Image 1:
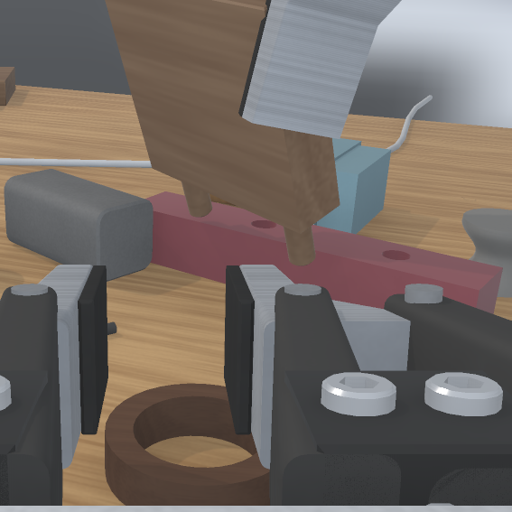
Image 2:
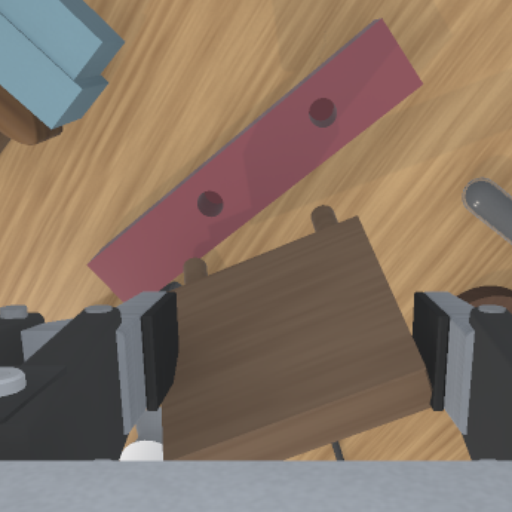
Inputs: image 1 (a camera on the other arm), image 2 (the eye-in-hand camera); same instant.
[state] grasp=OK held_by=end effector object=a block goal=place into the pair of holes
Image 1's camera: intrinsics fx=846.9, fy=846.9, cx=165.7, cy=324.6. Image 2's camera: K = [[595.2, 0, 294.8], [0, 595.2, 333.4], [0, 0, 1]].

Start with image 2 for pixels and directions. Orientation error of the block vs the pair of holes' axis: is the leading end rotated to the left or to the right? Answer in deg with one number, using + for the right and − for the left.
-10
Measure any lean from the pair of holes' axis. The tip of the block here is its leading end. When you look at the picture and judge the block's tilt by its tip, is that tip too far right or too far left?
The tip is too far left.
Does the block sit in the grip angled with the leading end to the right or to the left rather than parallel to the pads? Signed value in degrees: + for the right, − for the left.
-10
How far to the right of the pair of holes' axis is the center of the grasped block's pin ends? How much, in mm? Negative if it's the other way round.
-2.5
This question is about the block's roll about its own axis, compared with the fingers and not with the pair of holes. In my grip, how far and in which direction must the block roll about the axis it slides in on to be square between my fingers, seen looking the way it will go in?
19° clockwise
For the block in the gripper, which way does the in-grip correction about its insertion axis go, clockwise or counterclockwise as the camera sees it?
clockwise
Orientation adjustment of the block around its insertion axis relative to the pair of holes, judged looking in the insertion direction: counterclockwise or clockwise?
counterclockwise
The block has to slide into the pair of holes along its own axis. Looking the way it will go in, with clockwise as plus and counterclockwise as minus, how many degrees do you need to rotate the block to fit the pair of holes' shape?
-17°
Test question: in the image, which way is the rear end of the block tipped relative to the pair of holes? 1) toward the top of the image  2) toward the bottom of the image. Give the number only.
2
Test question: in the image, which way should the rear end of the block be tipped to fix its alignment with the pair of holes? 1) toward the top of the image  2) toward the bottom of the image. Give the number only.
1
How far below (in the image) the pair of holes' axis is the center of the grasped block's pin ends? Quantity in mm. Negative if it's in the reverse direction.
21.8
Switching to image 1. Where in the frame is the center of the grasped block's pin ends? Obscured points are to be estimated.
(248, 234)
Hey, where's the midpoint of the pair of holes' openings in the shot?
(327, 239)
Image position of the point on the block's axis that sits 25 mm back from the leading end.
(231, 151)
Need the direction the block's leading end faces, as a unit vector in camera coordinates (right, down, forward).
[0.23, 0.74, 0.63]
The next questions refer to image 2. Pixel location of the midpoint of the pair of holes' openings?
(264, 160)
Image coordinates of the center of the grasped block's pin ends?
(257, 240)
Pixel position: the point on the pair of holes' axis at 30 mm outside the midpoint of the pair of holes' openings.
(258, 184)
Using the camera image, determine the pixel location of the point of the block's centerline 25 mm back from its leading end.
(270, 298)
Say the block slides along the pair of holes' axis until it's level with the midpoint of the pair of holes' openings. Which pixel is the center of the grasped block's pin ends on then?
(257, 238)
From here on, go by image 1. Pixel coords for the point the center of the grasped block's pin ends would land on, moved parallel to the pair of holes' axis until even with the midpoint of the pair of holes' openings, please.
(248, 241)
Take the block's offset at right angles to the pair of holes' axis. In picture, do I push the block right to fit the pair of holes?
Yes
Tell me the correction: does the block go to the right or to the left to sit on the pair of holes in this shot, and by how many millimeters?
To the right, 20.7 millimeters
